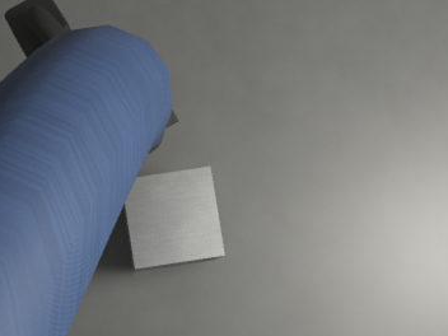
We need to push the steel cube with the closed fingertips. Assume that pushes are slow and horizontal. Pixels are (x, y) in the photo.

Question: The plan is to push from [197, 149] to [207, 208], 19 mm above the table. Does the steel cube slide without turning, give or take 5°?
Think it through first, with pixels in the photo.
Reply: In the photo, it goes mostly down.
The center of mass is at [169, 222].
The push's line passes right of the center of mass.
Pushing down, right of the center of mass, turns it clockwise.
Answer: No.
